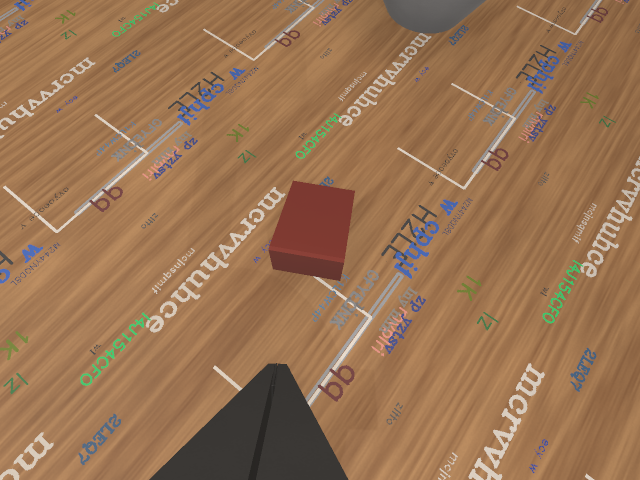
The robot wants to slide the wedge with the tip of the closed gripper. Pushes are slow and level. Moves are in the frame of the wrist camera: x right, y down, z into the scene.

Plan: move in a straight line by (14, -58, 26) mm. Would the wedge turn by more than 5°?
No

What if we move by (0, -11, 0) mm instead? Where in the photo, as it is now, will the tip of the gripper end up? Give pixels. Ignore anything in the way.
(277, 347)
